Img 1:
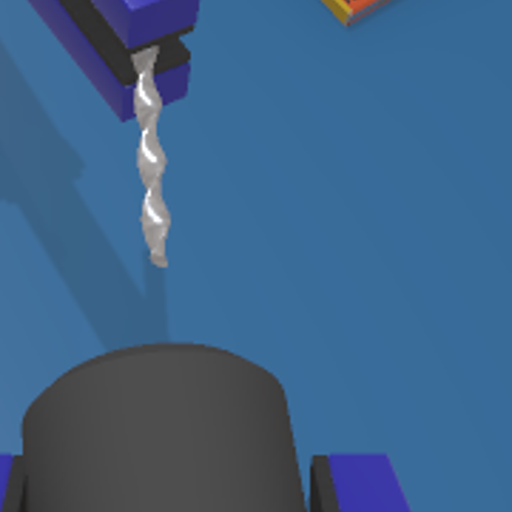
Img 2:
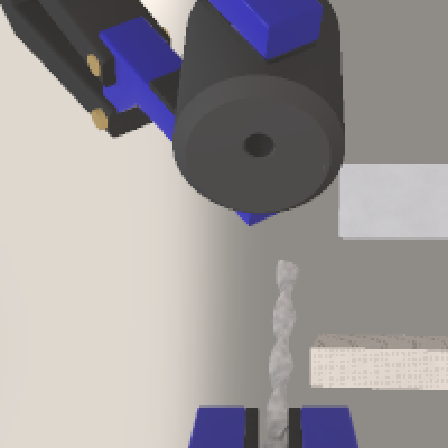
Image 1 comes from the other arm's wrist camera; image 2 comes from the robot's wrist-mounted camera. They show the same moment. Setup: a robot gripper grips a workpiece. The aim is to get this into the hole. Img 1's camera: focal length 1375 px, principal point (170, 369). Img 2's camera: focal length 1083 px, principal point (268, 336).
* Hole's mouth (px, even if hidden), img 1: (131, 401)
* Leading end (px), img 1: (158, 260)
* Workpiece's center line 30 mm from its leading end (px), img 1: (145, 61)
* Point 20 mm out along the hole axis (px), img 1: (112, 247)
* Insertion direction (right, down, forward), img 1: [0.12, 0.87, -0.49]
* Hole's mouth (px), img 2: (259, 146)
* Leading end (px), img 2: (288, 265)
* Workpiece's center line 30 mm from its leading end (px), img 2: (277, 430)
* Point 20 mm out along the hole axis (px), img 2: (256, 231)
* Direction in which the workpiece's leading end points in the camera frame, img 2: [0.06, -0.78, 0.63]
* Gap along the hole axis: 21 mm
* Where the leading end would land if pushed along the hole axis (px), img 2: (289, 175)
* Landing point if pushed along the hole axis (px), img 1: (181, 418)

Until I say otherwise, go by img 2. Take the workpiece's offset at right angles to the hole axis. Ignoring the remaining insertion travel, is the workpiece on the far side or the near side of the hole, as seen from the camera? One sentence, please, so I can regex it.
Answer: It is on the far side.

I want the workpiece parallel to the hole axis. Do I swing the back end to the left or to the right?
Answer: Right

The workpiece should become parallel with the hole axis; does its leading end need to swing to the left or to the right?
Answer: Left

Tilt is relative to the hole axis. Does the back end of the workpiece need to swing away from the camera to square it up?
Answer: No
